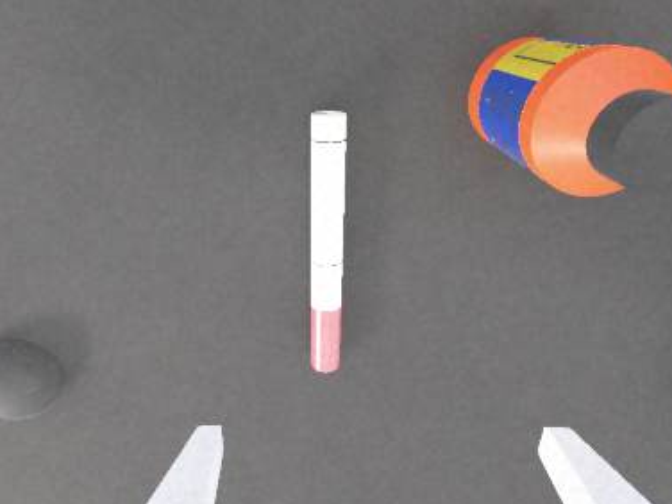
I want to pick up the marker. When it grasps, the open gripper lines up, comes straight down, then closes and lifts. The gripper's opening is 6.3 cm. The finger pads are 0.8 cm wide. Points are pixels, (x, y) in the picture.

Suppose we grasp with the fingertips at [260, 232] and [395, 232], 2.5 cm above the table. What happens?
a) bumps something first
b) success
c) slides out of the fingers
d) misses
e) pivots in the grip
d
